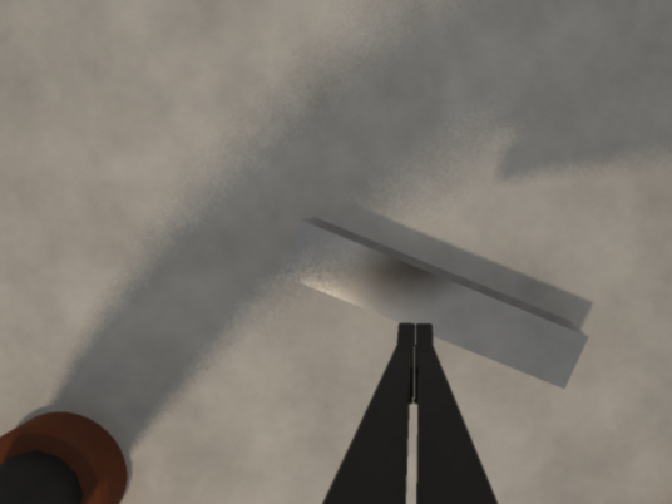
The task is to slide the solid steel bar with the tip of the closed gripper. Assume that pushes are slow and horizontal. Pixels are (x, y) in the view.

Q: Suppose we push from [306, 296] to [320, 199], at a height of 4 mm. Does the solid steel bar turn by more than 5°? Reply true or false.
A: true
